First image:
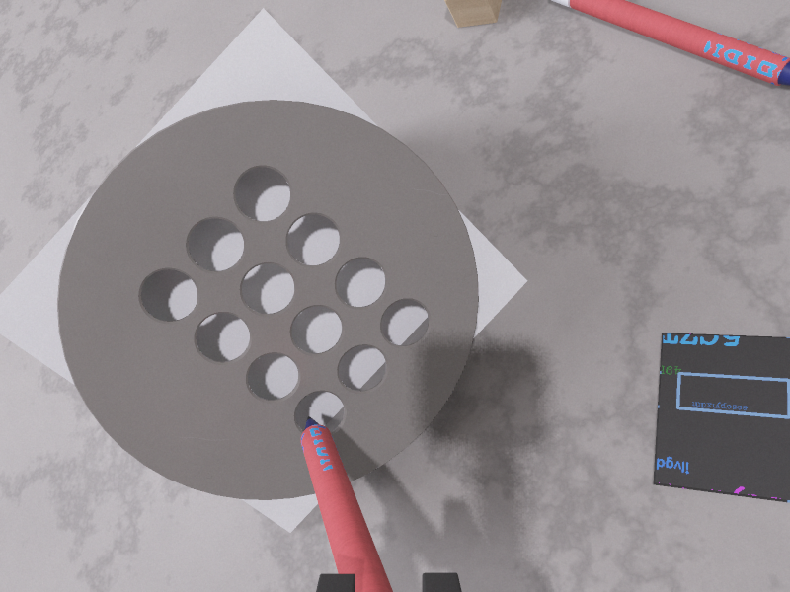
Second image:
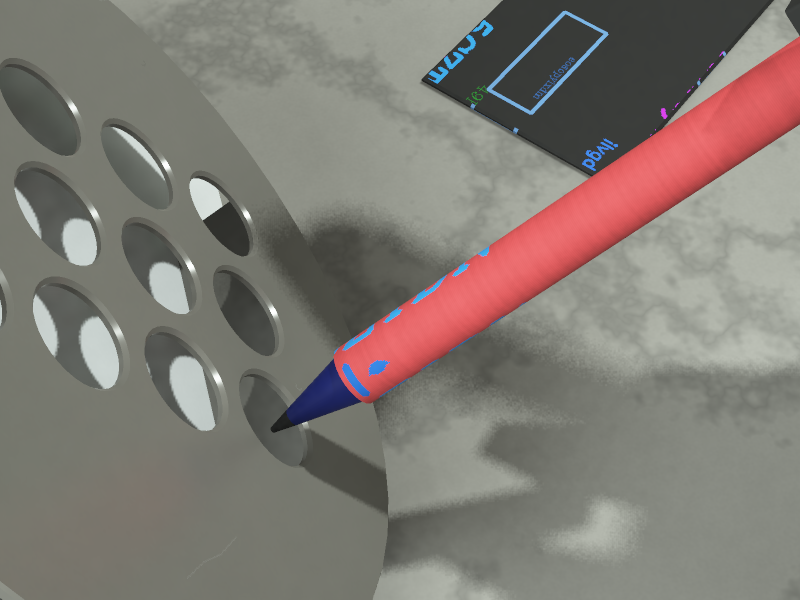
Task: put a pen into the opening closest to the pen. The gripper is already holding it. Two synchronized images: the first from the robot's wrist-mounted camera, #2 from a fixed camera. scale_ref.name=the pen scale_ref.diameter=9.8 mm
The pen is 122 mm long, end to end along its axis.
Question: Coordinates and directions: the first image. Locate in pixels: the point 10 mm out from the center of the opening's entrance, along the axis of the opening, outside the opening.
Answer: (324, 427)

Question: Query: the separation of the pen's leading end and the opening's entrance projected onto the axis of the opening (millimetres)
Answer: 0.2

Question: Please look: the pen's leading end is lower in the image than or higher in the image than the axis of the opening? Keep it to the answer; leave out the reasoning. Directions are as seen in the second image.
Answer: Lower

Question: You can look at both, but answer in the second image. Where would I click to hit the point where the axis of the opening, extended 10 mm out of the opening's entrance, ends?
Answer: (325, 387)

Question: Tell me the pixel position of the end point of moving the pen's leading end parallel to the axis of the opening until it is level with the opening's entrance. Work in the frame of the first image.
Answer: (308, 417)

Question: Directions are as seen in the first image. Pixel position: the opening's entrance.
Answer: (320, 414)

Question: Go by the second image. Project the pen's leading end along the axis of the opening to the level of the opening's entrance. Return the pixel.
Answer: (271, 430)

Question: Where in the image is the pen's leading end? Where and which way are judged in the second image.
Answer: (272, 430)

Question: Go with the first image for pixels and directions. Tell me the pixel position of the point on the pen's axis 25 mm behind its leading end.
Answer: (320, 450)

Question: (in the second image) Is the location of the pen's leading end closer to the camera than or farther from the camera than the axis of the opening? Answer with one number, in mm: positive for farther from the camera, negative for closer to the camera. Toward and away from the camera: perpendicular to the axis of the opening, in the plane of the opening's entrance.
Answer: -3.7

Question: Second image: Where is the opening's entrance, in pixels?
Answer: (276, 417)

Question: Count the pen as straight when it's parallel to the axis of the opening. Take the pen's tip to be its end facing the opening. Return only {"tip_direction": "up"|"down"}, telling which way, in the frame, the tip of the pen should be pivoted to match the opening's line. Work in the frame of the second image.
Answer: {"tip_direction": "up"}

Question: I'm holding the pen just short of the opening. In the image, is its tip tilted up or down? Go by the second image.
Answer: Down

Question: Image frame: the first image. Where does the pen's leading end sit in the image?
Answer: (309, 417)

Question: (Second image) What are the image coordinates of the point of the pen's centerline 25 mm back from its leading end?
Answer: (397, 347)

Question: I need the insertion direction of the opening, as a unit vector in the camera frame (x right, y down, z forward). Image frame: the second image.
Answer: [-0.79, 0.50, 0.35]
